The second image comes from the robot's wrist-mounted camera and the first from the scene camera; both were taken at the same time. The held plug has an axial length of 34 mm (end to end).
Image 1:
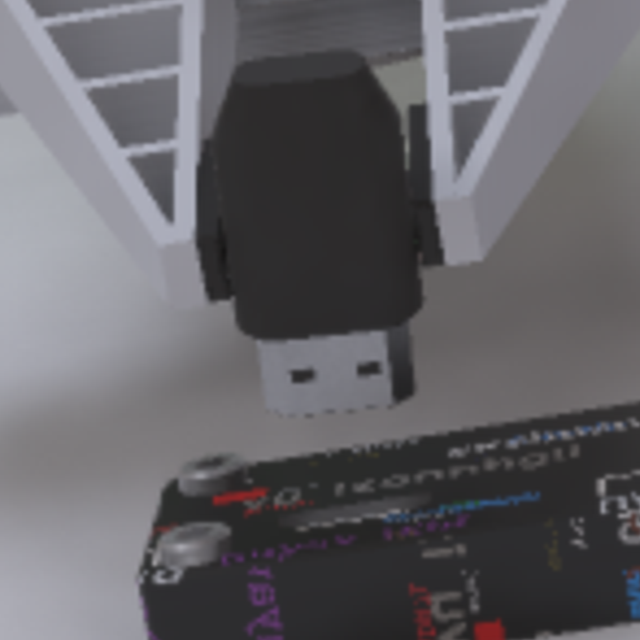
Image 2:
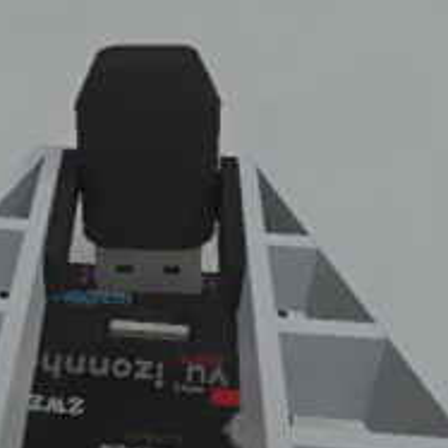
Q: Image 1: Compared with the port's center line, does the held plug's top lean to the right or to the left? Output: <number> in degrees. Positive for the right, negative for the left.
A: +2

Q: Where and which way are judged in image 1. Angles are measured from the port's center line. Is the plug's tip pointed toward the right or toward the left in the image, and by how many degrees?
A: Toward the left, 2°

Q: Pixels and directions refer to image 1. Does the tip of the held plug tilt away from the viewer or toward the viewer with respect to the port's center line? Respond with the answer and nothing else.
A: Away

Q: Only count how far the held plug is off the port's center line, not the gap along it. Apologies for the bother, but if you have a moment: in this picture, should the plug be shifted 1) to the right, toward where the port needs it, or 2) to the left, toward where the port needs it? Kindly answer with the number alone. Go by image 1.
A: 2

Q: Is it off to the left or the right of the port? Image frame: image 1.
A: right
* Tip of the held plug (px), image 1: [341, 401]
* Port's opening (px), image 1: [354, 512]
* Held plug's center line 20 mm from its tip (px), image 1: [316, 209]
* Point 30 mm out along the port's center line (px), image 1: [299, 203]
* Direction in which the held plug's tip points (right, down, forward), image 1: [0.09, 0.92, 0.38]
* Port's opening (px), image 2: [150, 323]
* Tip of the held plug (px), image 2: [149, 283]
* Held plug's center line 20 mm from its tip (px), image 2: [147, 160]
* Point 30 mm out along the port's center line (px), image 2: [160, 184]
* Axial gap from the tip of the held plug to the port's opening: 10.6 mm
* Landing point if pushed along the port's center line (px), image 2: [145, 326]
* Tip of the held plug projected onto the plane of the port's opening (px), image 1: [360, 509]
